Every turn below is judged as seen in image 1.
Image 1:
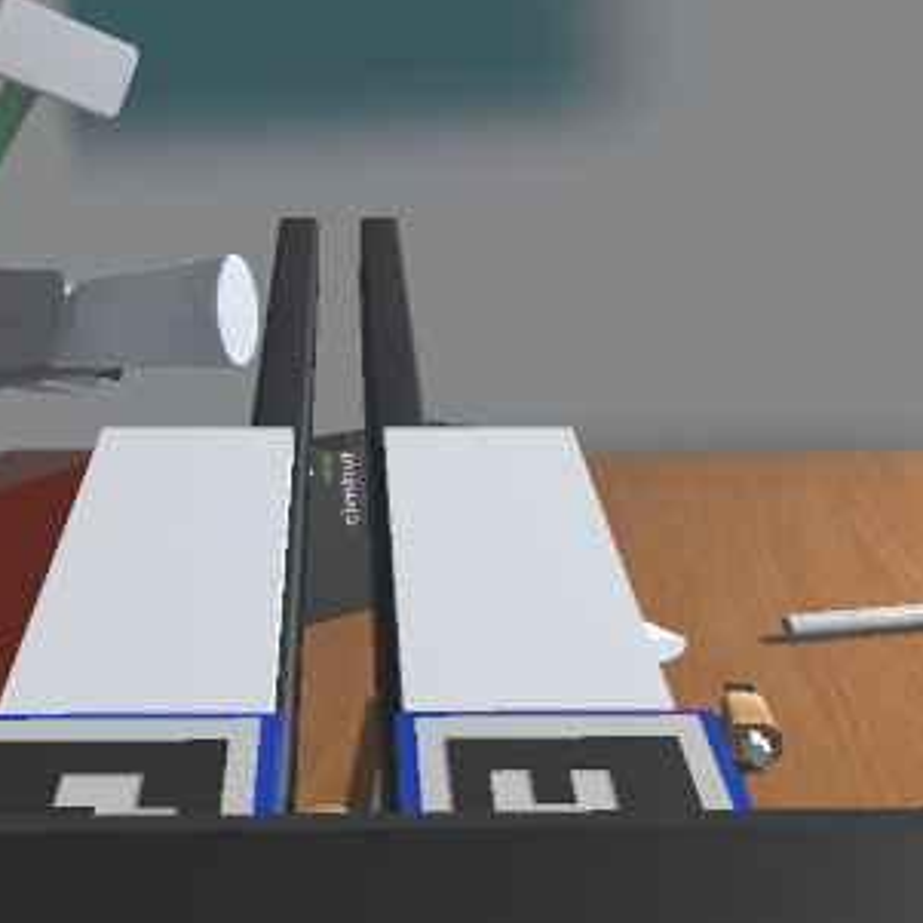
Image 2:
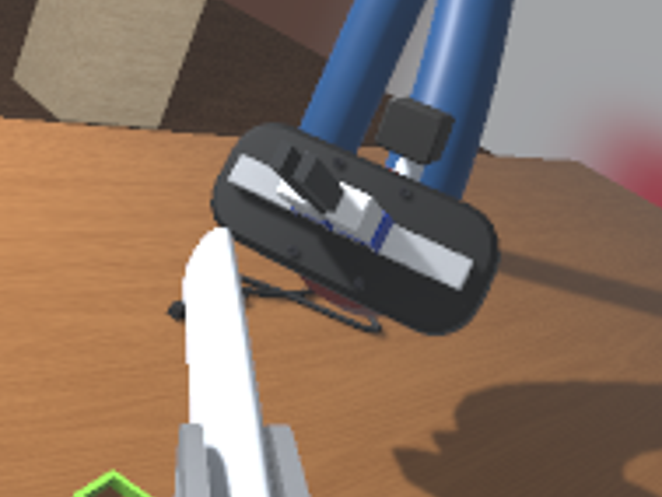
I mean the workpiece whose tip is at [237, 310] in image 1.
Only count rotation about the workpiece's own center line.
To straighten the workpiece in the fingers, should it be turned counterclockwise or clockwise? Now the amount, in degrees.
clockwise, 17°
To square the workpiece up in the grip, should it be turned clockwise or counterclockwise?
clockwise
